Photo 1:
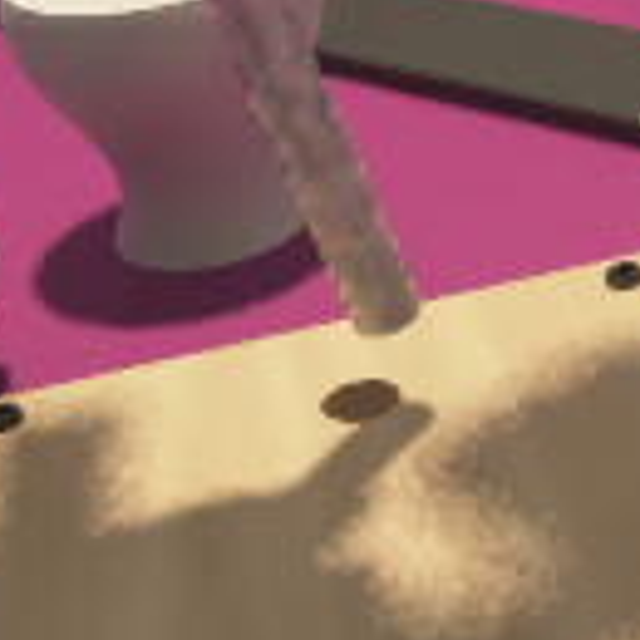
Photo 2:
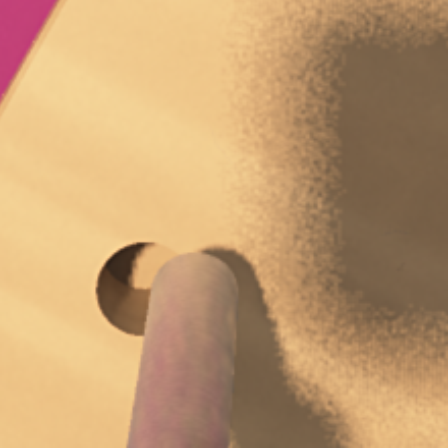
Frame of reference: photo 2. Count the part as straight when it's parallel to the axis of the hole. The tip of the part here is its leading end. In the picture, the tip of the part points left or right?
right

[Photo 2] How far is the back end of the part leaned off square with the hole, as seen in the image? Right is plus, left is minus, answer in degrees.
-4.8°

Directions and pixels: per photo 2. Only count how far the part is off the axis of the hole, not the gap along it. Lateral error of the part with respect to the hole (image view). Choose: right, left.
Right

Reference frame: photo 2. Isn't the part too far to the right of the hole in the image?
Yes

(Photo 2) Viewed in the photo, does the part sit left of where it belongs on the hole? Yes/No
No

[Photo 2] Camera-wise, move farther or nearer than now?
Farther

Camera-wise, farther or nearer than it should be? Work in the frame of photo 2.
Nearer

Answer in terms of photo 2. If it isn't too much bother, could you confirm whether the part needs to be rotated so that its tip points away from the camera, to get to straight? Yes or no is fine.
Yes
